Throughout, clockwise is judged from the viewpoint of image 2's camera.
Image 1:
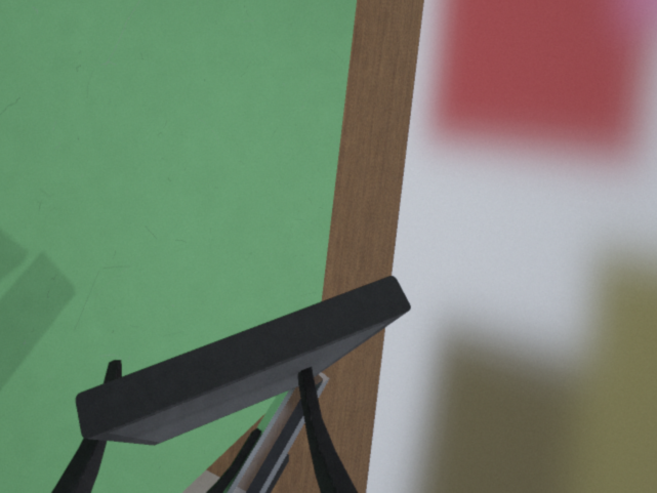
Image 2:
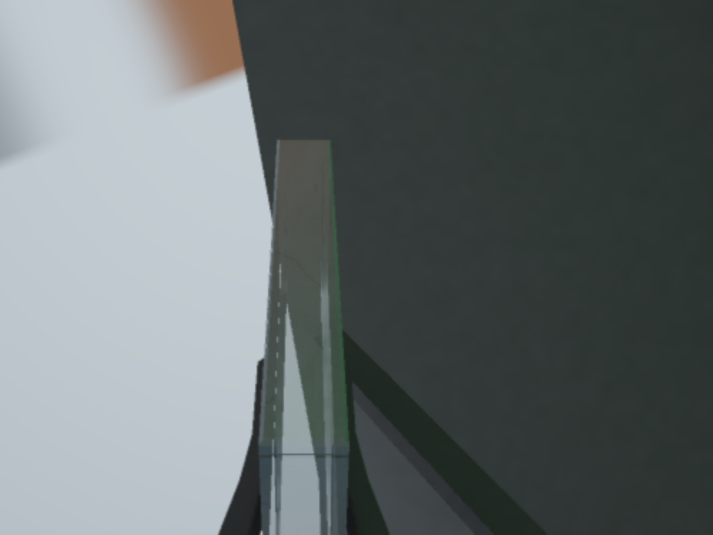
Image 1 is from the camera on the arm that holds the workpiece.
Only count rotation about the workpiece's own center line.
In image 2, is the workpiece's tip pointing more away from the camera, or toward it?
toward
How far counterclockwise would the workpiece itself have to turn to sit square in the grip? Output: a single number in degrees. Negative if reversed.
21
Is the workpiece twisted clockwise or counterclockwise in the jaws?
clockwise
